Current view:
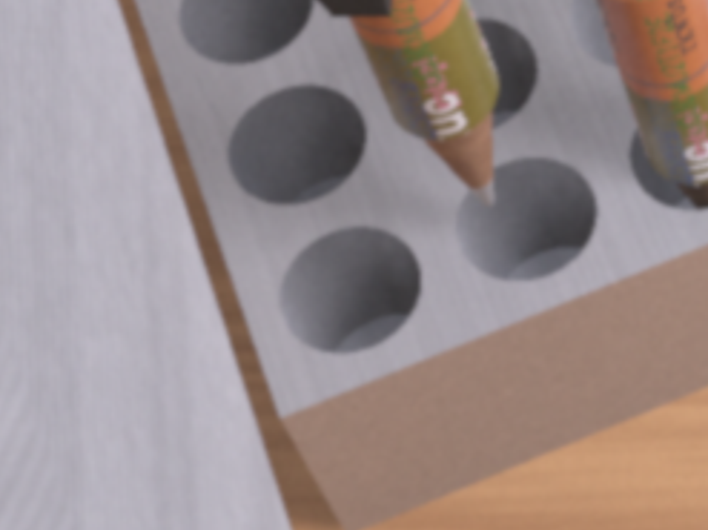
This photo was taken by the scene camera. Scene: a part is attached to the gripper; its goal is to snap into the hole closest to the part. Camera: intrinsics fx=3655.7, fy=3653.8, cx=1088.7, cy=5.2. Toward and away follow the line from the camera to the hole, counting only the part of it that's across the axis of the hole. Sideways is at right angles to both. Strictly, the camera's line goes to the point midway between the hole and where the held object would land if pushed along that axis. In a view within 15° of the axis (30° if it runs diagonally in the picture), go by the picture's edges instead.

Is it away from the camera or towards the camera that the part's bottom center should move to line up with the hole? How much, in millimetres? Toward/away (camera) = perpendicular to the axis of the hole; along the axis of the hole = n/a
Away, 0.2 mm
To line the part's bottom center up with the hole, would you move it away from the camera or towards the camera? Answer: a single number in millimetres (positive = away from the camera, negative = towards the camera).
0.2
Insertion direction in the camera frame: [0.07, 0.54, 0.84]
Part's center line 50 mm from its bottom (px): (418, 33)
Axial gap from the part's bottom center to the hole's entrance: 9.5 mm
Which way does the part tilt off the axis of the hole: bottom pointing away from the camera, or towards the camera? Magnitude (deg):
0.0°
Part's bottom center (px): (488, 201)
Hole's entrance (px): (526, 218)
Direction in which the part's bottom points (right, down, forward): [0.07, 0.54, 0.84]
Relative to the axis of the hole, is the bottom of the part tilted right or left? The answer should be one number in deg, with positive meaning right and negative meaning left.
0.0
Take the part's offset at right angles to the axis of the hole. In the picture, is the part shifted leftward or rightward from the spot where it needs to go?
It's shifted leftward.
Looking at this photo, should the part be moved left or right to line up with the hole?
It should be moved right.
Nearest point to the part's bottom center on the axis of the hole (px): (514, 189)
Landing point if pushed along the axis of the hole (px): (500, 230)
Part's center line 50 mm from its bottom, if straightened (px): (418, 33)
